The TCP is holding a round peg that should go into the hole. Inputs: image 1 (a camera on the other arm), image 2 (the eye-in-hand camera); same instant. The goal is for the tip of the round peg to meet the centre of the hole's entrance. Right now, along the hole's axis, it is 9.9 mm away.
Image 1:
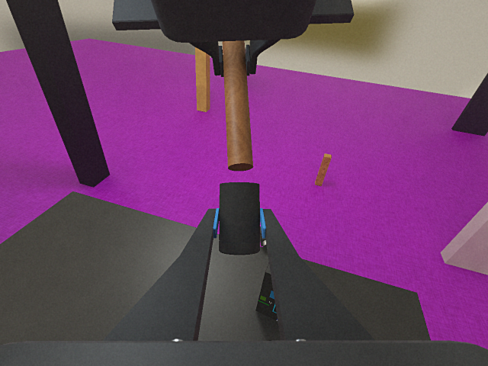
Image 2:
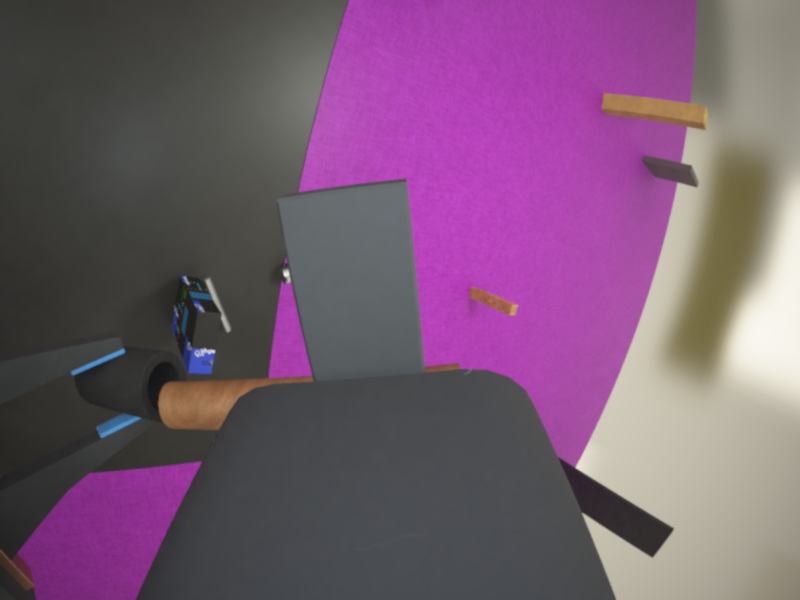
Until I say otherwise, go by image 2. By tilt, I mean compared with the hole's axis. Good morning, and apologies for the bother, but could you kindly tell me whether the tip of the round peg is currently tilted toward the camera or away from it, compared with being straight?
Toward

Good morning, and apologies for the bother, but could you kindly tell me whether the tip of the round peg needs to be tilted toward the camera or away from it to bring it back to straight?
Away

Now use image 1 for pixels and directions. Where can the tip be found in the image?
(240,167)

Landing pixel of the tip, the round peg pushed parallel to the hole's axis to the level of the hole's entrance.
(240,182)

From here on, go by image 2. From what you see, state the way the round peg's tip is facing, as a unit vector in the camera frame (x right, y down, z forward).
[-0.99, 0.10, 0.04]

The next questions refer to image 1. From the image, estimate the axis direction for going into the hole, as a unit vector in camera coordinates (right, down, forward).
[0.00, 1.00, -0.09]

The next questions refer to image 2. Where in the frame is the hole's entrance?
(165,387)

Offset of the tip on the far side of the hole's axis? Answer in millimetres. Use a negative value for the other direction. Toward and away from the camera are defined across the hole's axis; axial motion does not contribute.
-6.0

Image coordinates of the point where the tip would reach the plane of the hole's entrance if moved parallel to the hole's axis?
(152,401)

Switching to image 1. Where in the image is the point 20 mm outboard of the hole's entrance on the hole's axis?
(239,154)

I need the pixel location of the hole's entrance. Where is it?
(239,184)

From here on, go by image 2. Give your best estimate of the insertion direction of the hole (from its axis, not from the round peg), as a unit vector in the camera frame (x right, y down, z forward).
[-0.99, -0.01, 0.16]

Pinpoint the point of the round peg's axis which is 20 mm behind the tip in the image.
(220,405)

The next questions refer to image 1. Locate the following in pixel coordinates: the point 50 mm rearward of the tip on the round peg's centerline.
(236,98)

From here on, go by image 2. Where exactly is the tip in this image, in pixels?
(172,405)
